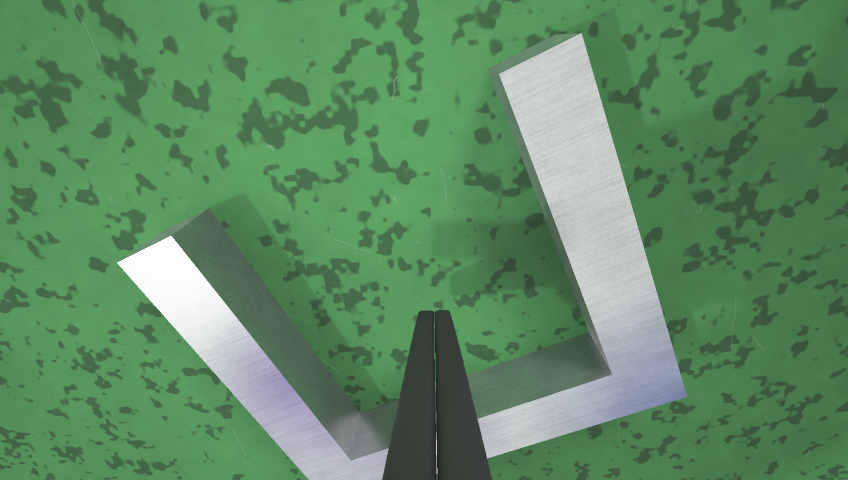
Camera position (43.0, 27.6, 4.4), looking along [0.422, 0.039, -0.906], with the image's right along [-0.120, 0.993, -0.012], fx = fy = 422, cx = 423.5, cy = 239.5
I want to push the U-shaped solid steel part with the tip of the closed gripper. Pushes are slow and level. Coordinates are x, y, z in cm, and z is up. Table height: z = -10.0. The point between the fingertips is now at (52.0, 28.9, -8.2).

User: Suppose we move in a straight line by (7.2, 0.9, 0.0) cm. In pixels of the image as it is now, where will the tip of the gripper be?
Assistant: (433, 458)

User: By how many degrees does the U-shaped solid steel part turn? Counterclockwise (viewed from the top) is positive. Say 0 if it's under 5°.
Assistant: 0
